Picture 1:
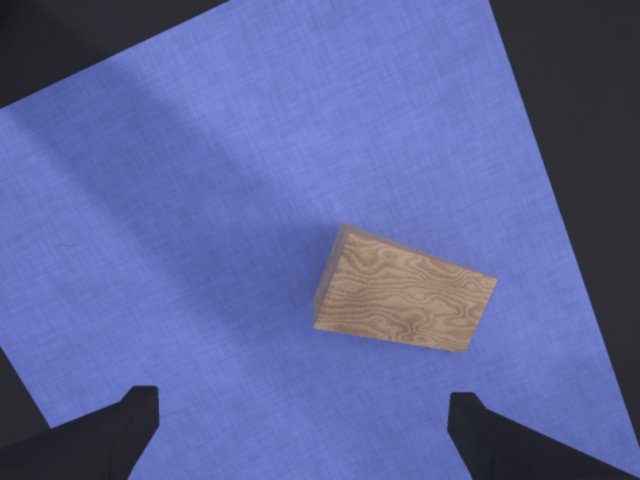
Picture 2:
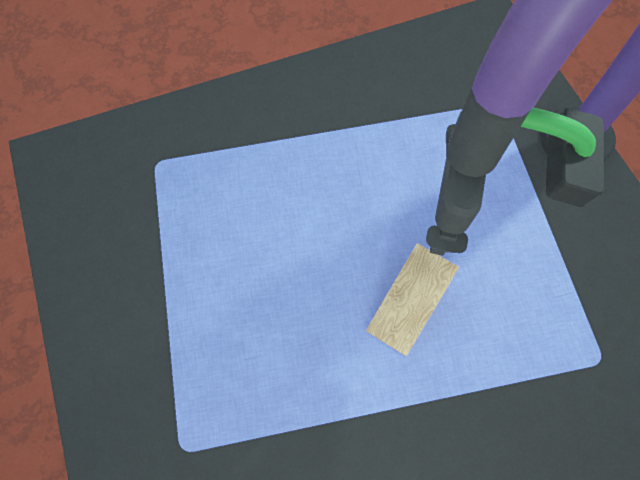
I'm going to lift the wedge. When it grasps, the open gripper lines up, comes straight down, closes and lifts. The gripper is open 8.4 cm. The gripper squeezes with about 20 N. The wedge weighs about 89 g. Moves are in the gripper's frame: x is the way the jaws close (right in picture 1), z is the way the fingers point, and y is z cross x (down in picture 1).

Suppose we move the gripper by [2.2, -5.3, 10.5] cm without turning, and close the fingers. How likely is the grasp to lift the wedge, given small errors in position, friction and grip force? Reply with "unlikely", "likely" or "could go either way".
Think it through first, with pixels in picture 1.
Open fingertips: [274, 202] and [430, 207]
Their height above the table: 3.3 cm
Way in: clear.
Between the pads: nothing. They close 0.8 cm to the side of it.
Answer: unlikely

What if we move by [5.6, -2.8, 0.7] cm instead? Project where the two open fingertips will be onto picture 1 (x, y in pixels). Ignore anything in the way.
[356, 312] and [632, 319]
